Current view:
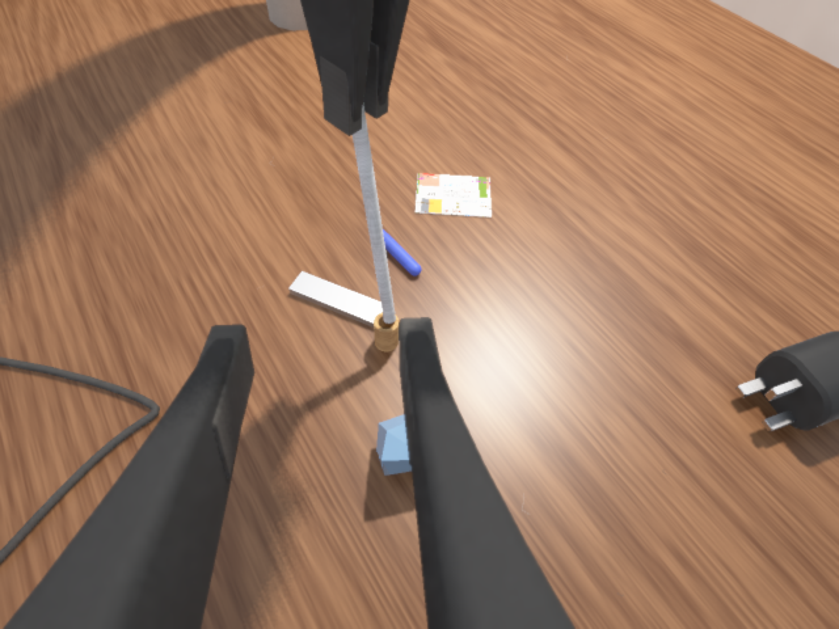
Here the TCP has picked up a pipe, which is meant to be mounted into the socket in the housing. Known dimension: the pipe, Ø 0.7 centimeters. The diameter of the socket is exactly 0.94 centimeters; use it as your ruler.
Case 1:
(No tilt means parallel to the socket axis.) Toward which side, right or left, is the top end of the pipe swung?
left
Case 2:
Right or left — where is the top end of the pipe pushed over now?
It is pushed over to the left.
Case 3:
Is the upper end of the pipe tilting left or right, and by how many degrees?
Left, 6 degrees
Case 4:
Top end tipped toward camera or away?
away
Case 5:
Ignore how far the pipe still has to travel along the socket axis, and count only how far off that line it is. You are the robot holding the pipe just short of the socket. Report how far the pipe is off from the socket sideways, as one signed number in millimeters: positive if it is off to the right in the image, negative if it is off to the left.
+2.1 mm
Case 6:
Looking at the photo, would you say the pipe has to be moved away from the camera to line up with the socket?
Yes
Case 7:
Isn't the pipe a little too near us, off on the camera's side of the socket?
Yes
